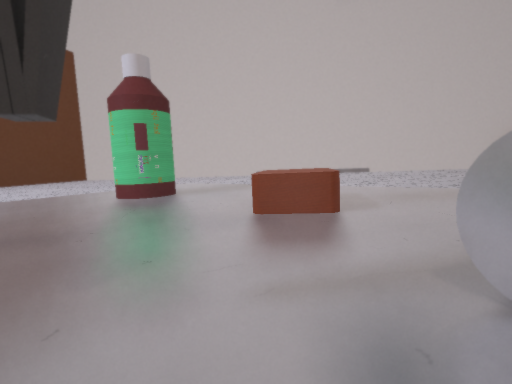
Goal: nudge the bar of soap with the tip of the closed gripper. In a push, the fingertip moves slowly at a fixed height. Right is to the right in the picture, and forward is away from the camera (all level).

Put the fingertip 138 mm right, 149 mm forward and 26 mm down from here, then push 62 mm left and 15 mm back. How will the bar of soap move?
It slides, and turns clockwise by about 25° (seen from above).
